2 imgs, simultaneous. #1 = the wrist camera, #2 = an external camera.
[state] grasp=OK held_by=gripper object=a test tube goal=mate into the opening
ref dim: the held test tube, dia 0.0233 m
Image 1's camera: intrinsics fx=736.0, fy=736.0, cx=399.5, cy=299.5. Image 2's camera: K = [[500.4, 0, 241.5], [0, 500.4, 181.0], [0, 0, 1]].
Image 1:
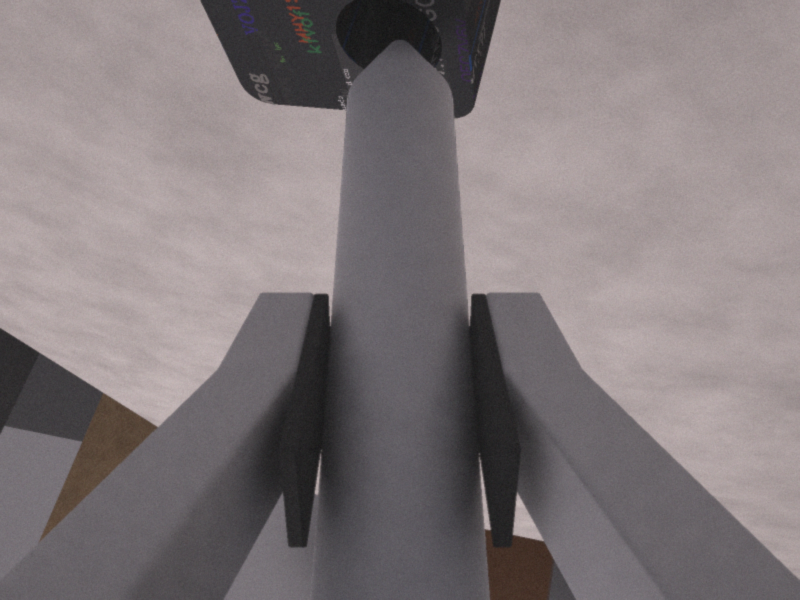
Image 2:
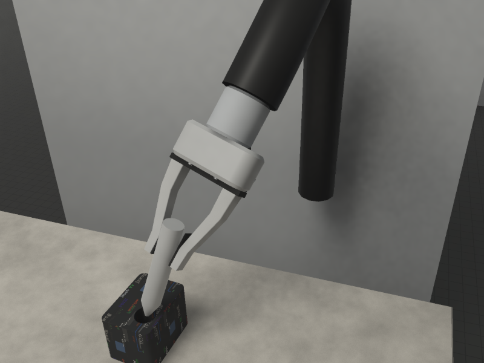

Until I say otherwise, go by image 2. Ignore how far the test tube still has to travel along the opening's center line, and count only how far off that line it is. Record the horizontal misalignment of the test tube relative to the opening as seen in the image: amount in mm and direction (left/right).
2 mm right
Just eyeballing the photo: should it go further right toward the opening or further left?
It should go further left.
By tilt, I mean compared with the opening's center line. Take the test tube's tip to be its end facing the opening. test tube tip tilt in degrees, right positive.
-19
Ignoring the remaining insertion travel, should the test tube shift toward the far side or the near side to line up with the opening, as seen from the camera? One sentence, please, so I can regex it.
It should shift toward the far side.
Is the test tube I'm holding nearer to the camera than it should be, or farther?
It's nearer than it should be.
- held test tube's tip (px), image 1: x=399, y=50
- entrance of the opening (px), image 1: x=388, y=40
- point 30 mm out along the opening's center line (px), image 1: x=355, y=139
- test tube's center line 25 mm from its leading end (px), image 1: x=399, y=116
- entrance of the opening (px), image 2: x=145, y=314
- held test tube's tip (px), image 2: x=147, y=314
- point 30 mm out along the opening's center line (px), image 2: x=142, y=296
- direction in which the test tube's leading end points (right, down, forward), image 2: [-0.30, 0.85, 0.43]
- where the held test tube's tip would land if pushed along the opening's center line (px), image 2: x=147, y=316
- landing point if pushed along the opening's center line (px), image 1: x=402, y=43
